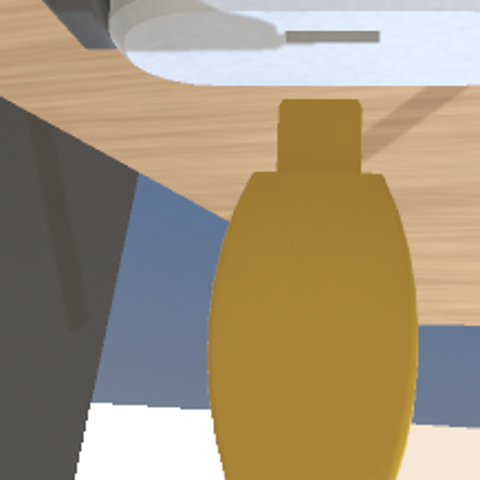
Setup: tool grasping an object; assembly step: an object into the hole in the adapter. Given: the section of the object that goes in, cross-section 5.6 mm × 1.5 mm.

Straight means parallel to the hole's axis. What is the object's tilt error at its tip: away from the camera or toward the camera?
The tip is off by 2.4° toward the camera.
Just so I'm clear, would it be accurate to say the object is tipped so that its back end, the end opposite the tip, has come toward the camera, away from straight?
No
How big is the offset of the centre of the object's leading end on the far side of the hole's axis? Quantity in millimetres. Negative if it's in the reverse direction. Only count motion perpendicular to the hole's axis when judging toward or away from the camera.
1.6
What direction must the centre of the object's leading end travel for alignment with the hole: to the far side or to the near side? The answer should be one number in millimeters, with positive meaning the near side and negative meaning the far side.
1.6
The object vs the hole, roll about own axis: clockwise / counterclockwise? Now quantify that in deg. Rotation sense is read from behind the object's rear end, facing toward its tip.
2.1 degrees counterclockwise
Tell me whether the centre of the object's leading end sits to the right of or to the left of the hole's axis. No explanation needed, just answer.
left
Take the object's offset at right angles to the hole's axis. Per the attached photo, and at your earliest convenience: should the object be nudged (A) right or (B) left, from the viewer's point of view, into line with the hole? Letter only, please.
A
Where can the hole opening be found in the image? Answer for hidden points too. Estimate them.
[332, 36]
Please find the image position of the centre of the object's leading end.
[320, 102]
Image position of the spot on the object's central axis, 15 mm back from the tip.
[315, 320]
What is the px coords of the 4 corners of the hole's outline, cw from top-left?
[285, 30], [380, 30], [379, 42], [286, 42]
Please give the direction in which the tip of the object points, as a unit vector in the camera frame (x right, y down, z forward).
[0.02, -0.99, 0.15]
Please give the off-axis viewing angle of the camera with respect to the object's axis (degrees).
73.0
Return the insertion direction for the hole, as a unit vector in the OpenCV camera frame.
[0.00, -0.98, 0.19]
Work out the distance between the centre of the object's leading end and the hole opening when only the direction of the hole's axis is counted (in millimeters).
4.0
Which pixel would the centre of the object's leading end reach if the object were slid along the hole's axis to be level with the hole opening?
[321, 45]
